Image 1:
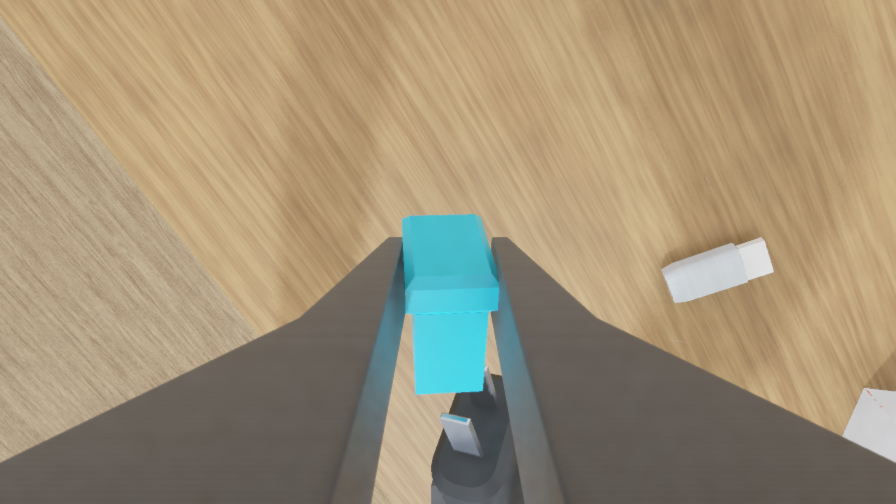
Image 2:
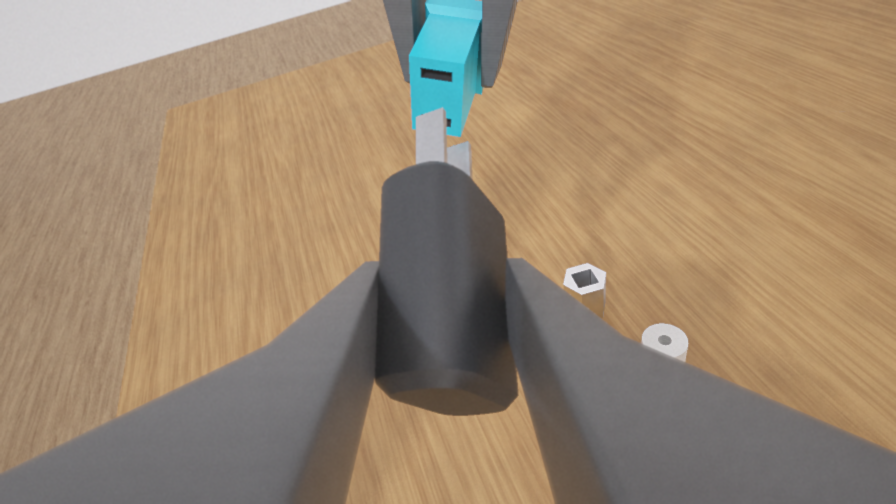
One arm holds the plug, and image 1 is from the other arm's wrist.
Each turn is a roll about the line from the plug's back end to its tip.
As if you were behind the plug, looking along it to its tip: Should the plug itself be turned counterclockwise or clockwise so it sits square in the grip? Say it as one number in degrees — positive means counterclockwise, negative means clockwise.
-26

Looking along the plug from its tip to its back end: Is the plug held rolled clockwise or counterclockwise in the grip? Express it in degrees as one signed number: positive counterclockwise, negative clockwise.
-26

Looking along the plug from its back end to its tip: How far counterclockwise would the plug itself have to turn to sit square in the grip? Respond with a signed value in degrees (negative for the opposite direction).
-26

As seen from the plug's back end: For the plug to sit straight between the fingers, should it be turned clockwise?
yes
